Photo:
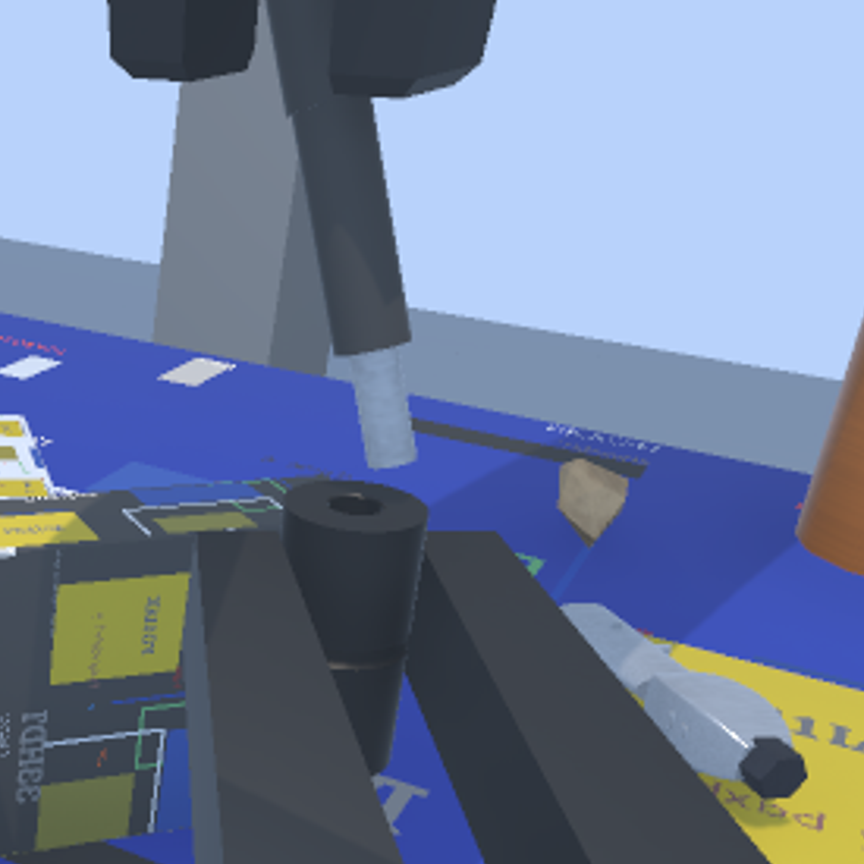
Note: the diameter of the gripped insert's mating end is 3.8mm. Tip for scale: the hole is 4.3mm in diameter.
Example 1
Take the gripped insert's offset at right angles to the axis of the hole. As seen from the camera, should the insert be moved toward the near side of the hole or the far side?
near

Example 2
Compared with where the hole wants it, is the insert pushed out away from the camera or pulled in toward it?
Pushed out

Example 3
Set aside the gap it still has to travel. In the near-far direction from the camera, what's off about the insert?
It's too far from the camera.

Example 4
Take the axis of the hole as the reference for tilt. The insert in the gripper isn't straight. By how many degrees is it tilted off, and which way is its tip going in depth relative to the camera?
9°, tip toward the camera

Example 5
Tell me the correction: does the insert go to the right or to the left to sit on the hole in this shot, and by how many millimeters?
To the left, 2.4 millimeters

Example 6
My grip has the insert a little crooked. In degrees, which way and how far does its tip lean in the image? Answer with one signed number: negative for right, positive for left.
-17°
